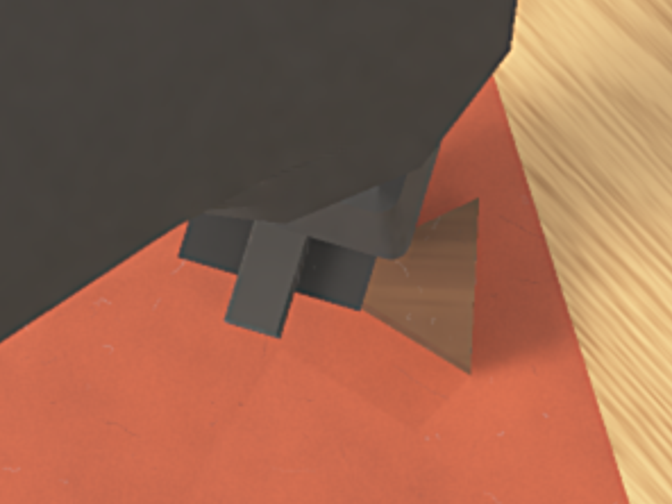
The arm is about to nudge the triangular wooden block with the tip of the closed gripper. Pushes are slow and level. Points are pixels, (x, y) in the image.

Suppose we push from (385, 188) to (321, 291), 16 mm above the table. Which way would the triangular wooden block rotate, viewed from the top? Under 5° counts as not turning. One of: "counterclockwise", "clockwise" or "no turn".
counterclockwise
